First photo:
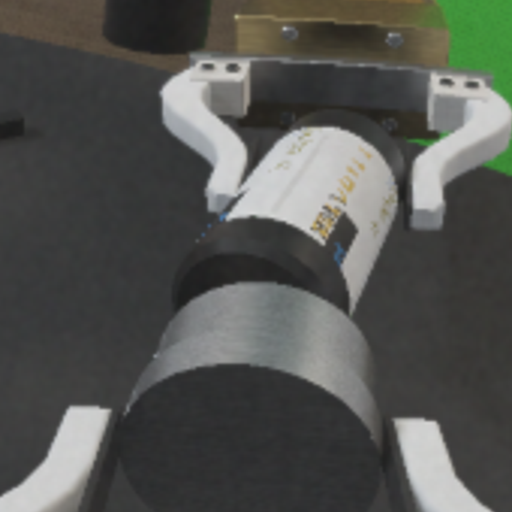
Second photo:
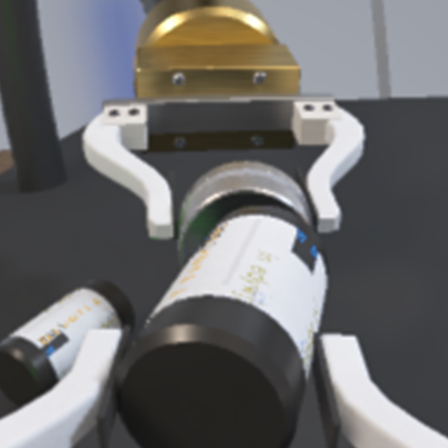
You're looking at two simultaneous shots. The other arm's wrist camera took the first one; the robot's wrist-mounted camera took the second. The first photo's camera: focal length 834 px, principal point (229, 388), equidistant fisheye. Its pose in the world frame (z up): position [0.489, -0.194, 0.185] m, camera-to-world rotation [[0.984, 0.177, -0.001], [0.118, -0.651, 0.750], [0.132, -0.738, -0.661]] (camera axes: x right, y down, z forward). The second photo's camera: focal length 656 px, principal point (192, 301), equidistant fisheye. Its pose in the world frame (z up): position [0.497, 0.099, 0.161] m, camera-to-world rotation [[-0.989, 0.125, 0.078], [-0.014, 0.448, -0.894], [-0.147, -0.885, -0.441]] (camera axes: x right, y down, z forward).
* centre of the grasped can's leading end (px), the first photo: (249, 321)
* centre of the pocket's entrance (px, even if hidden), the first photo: (266, 373)
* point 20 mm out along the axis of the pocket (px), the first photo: (278, 310)
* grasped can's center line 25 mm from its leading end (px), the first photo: (288, 256)
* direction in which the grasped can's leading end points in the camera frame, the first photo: [-0.36, 0.62, -0.70]
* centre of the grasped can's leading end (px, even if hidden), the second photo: (265, 263)
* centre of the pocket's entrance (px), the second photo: (246, 254)
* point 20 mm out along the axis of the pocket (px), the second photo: (248, 283)
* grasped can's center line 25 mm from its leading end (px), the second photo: (248, 303)
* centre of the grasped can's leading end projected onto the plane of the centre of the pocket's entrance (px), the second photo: (263, 247)
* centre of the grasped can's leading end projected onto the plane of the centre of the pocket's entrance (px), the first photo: (240, 361)
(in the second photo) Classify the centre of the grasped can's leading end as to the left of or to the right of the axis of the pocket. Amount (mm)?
5.0 mm right
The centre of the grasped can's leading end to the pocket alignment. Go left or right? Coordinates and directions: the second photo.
left
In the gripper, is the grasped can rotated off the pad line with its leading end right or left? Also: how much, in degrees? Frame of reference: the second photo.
12° right
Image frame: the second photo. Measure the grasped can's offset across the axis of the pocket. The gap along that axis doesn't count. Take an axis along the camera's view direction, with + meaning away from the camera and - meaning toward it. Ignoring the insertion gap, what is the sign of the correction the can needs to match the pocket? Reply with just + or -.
+
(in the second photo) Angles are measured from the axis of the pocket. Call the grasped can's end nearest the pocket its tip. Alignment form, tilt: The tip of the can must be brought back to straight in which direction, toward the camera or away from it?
The tip must be brought back 2° toward the camera.
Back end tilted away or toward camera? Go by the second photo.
toward
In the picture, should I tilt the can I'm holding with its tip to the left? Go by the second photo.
Yes
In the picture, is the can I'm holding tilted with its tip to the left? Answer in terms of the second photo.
No
